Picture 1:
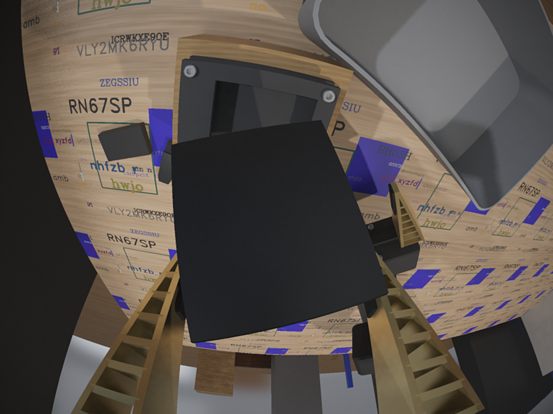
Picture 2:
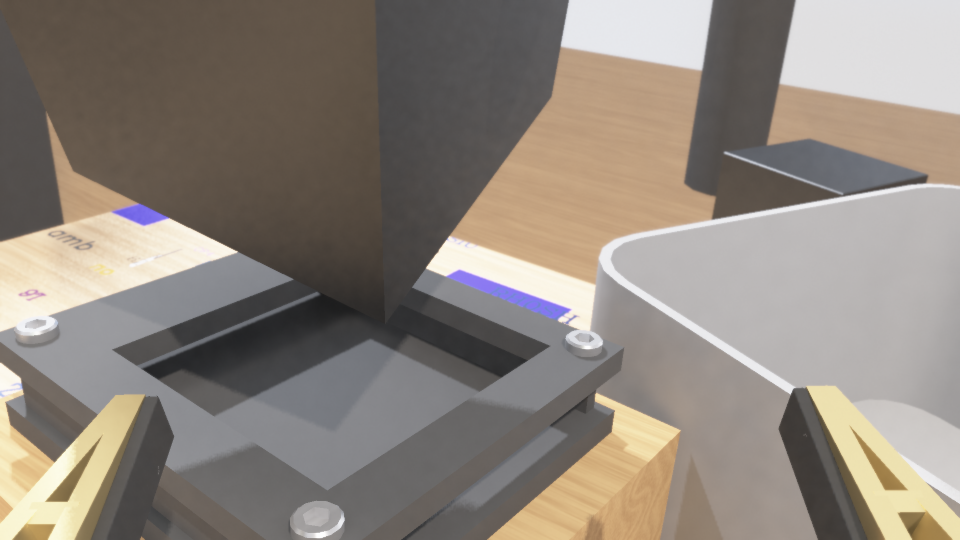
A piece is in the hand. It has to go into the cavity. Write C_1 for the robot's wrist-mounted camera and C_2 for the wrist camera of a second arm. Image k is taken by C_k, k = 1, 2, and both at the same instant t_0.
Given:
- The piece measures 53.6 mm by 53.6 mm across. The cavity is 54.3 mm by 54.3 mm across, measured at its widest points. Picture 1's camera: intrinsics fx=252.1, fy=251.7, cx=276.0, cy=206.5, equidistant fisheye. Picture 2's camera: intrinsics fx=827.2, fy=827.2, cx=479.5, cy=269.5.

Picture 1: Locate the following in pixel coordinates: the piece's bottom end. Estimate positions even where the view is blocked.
(250, 171)
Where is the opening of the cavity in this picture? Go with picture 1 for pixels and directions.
(257, 134)
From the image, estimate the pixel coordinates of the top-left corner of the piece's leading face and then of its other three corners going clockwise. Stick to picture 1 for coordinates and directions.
(171, 143), (320, 119), (301, 189), (202, 209)
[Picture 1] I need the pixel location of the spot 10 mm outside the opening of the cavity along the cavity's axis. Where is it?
(256, 142)
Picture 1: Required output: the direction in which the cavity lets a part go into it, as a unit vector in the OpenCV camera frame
[-0.01, -0.65, 0.76]
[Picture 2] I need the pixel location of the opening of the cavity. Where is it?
(338, 347)
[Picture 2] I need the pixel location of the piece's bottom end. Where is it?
(329, 133)
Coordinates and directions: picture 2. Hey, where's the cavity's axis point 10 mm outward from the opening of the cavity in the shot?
(337, 297)
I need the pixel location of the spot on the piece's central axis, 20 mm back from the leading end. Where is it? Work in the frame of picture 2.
(318, 27)
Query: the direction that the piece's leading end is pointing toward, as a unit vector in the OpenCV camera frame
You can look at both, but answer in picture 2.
[-0.07, 0.61, 0.79]
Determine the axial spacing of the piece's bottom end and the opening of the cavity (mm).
38.7 mm
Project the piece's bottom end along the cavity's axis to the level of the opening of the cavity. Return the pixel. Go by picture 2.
(333, 345)
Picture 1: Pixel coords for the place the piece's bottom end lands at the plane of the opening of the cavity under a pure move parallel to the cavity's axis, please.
(255, 134)
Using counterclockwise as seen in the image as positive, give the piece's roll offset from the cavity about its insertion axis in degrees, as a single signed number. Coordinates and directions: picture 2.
12.7
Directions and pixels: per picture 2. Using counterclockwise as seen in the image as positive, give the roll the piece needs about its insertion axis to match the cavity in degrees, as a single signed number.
-12.7
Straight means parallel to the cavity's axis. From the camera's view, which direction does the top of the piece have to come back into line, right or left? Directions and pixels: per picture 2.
Right
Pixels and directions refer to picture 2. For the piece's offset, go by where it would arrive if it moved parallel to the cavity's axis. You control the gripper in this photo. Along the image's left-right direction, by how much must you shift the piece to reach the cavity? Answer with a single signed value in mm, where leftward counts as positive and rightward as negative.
-0.9 mm
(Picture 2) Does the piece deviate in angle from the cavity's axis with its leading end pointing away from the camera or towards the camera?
away
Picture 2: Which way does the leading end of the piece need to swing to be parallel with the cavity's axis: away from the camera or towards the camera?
towards
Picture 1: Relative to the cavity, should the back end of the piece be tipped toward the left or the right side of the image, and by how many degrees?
Toward the left side, 16.6 degrees
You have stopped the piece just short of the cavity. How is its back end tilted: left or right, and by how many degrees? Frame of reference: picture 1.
Right, 16.6°
